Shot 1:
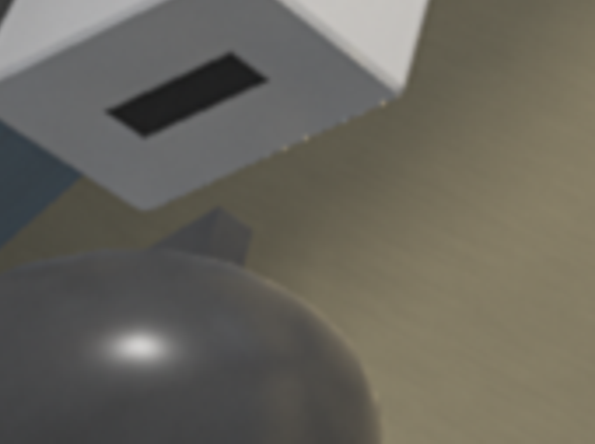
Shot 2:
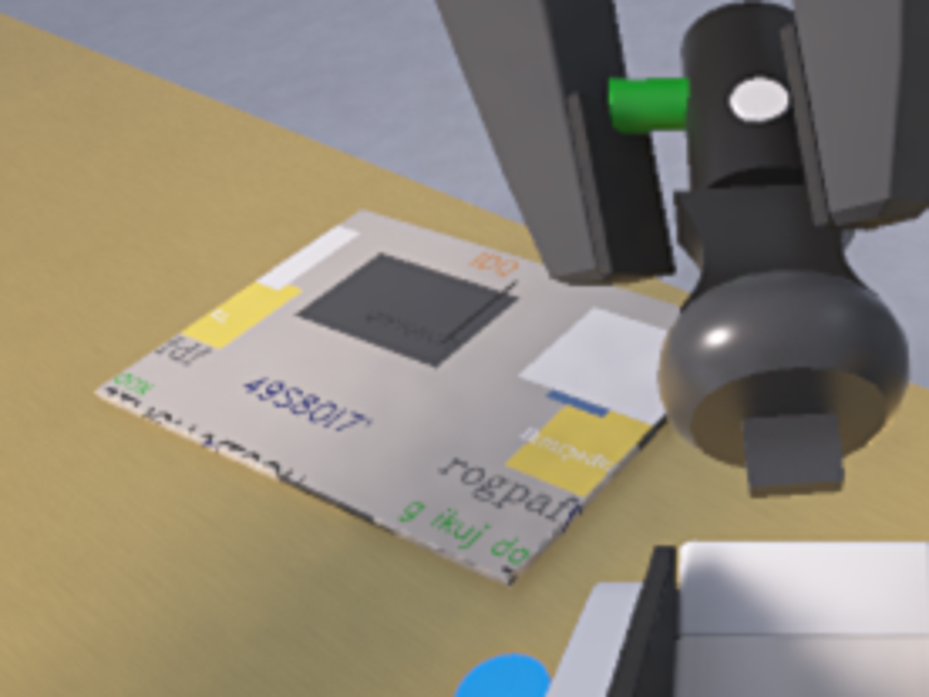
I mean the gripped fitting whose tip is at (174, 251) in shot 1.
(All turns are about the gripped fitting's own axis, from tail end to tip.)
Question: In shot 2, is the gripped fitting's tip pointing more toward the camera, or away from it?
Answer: toward
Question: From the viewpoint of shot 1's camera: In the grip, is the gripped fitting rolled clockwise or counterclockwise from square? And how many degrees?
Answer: 30 deg counterclockwise
